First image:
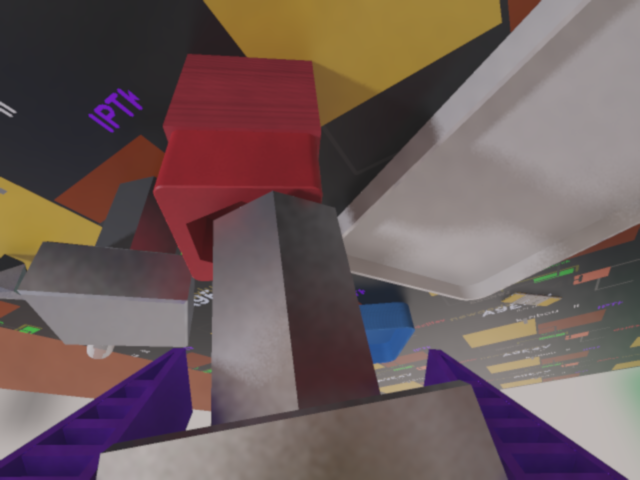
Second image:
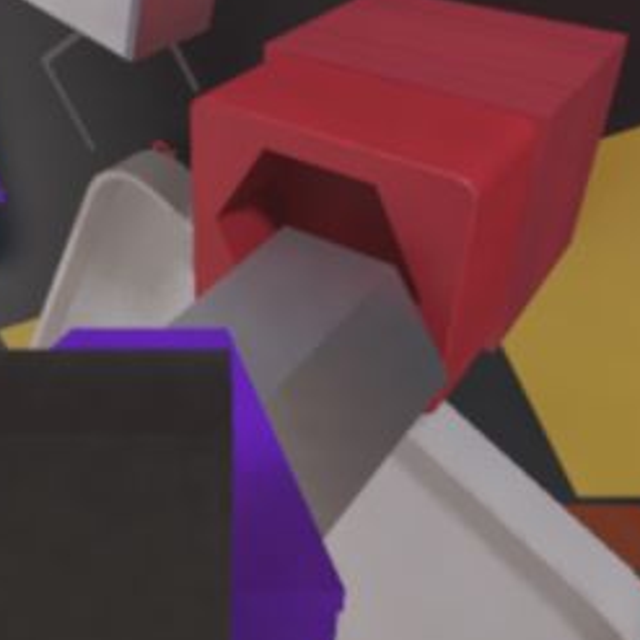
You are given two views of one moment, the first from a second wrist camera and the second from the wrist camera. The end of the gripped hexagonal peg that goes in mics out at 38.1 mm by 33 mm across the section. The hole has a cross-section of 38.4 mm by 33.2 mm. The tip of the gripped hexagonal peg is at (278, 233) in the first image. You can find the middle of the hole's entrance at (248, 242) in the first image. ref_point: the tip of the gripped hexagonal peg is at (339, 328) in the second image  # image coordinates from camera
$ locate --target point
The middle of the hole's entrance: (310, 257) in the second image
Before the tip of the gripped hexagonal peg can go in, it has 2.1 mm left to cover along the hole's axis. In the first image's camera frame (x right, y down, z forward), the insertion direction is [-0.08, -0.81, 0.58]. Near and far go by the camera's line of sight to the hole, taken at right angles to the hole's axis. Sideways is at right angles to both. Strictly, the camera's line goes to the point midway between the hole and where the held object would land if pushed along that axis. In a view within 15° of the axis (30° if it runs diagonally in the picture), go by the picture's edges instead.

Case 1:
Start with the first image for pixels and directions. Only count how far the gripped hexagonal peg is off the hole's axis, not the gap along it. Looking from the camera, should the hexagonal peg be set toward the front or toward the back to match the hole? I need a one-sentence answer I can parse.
It should be set toward the back.

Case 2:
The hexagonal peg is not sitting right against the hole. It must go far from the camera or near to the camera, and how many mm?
Far from the camera, by 8 mm.

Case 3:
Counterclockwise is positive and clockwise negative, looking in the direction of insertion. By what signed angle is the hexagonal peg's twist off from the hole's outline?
+3.0°

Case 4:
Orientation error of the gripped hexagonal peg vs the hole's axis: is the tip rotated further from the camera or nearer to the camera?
Nearer

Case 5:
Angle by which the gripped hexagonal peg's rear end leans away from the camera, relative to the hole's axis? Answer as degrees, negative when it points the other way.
+2.4

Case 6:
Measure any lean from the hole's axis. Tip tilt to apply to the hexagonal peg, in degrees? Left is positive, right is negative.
-5.5°

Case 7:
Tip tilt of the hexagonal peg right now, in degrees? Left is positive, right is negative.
+5.5°
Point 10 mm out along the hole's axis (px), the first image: (246, 269)
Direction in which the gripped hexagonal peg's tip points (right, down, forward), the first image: [-0.17, -0.83, 0.53]
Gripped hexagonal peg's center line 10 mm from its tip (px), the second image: (303, 365)
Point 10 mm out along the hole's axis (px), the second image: (276, 287)
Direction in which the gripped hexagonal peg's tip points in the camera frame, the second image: [0.64, -0.49, 0.60]
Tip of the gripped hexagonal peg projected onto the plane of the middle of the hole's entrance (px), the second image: (346, 321)
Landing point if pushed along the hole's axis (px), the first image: (278, 228)

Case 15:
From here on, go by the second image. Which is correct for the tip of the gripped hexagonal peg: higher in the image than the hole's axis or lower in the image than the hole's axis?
Lower
